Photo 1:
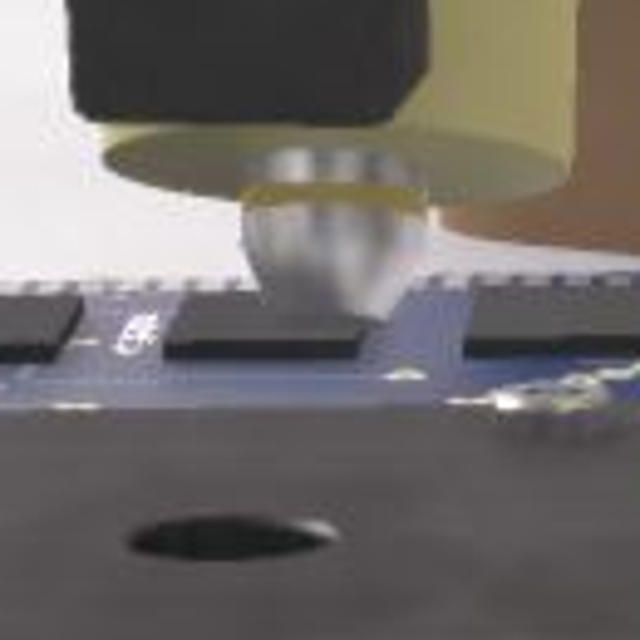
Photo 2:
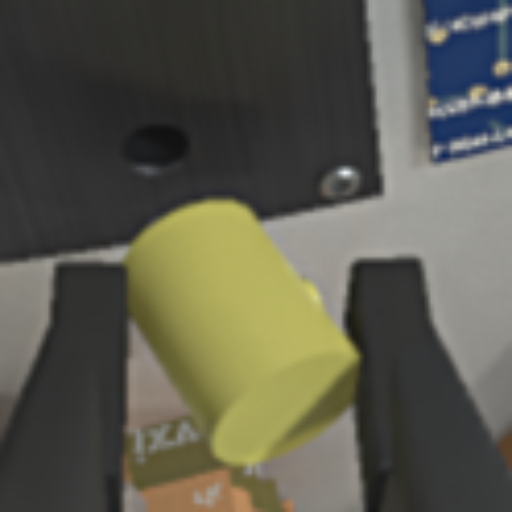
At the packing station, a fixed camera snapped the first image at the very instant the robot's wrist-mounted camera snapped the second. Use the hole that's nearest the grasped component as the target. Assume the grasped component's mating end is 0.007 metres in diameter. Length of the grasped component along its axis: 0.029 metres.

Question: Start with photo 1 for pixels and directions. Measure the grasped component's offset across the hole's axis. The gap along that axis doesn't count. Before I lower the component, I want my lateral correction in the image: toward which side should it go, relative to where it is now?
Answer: The left.
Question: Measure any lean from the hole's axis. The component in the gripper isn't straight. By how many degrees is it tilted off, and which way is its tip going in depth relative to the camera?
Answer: 19°, tip toward the camera
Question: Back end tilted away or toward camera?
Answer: away
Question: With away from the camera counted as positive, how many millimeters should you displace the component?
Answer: 0.9 mm
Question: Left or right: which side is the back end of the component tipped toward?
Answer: Right
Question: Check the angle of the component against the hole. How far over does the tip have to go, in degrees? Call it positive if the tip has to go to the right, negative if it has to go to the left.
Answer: +3°
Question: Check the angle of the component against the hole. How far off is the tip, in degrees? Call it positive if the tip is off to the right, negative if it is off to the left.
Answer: -3°
